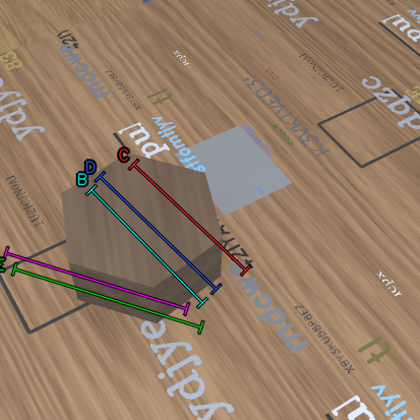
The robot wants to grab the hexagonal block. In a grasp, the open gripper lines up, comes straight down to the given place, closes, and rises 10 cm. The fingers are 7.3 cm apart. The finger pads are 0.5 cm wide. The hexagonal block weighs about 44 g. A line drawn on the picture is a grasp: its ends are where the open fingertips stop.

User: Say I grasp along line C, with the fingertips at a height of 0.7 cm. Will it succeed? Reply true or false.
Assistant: false
